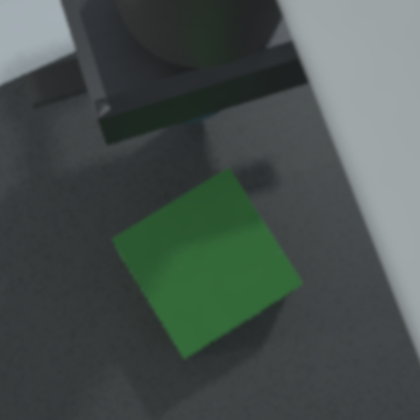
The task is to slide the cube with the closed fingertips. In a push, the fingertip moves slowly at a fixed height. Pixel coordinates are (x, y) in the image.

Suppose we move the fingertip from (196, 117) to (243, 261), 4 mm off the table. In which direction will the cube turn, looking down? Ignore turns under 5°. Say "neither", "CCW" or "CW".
CW
